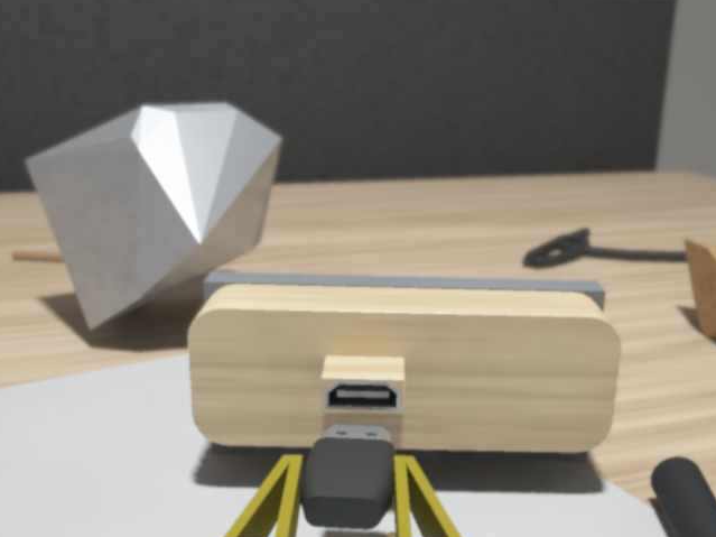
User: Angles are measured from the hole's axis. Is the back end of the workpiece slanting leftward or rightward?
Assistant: It slants leftward.
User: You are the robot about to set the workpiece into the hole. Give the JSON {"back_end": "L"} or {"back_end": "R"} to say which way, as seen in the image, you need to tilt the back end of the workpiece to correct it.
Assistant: {"back_end": "R"}
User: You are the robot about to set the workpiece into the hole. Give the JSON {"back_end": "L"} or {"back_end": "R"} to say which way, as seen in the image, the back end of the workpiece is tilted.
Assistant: {"back_end": "L"}
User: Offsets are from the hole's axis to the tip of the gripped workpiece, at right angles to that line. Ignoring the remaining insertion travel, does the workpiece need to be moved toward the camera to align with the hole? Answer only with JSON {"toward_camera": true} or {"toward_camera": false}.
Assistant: {"toward_camera": true}
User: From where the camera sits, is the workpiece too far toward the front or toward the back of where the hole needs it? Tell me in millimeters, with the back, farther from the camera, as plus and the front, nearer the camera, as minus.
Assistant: +5.8 mm
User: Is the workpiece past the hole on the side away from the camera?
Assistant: Yes
